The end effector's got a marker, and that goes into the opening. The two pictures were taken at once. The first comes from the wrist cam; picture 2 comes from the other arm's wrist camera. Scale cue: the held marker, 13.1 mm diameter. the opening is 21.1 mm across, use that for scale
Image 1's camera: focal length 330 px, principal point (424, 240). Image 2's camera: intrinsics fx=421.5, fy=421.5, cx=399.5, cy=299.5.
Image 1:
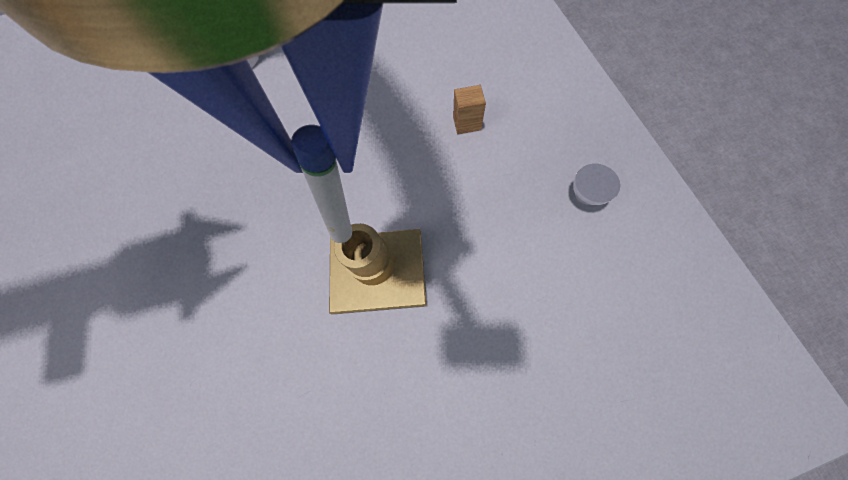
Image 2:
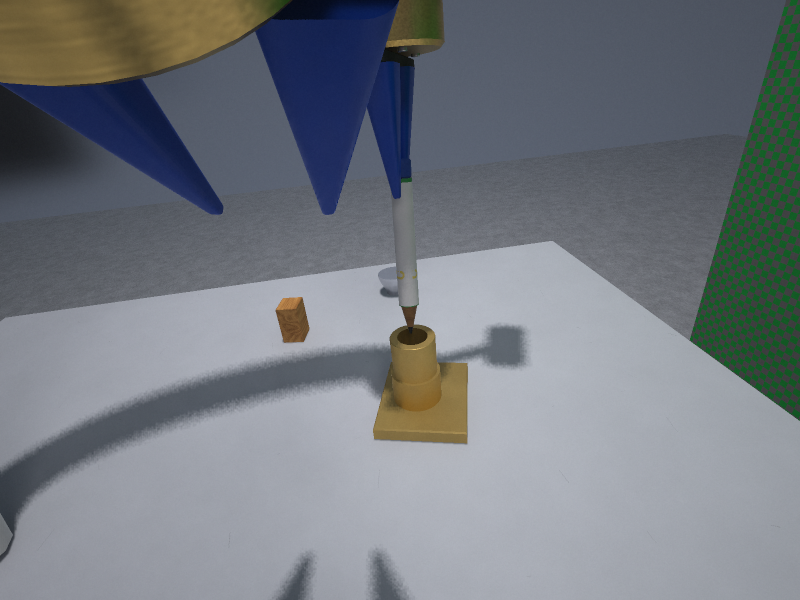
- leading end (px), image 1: (344, 243)
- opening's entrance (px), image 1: (357, 245)
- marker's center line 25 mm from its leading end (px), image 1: (340, 229)
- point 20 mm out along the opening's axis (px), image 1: (348, 235)
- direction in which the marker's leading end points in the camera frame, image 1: [-0.13, 0.32, 0.94]
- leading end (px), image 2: (410, 333)
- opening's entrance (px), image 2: (412, 336)
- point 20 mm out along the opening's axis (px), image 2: (410, 311)
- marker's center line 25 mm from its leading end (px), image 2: (408, 297)
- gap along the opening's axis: 6.8 mm
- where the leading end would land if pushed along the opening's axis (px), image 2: (411, 341)
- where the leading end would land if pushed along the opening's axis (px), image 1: (347, 246)
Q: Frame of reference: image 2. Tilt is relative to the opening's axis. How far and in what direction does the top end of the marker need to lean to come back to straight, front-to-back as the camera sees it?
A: 10° toward the camera
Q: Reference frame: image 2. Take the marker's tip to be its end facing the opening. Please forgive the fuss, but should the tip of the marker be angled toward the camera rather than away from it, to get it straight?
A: No
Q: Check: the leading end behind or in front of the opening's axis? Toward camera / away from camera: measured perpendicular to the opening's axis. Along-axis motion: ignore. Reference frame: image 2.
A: in front
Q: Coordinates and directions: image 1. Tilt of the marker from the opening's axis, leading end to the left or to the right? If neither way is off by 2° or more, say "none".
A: left
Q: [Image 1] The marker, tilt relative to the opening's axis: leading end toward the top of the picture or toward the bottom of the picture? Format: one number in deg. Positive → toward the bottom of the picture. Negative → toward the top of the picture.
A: +1
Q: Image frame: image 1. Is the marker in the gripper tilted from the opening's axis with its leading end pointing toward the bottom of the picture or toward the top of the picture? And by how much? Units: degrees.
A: 1° down
